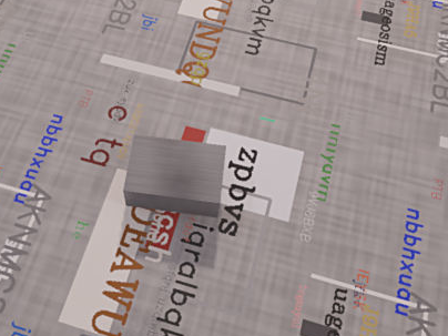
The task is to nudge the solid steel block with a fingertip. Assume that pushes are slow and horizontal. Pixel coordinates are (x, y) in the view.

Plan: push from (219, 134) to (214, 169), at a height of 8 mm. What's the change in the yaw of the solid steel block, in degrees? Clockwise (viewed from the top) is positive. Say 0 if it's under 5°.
21

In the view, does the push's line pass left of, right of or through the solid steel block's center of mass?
Right of it

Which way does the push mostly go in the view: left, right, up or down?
down
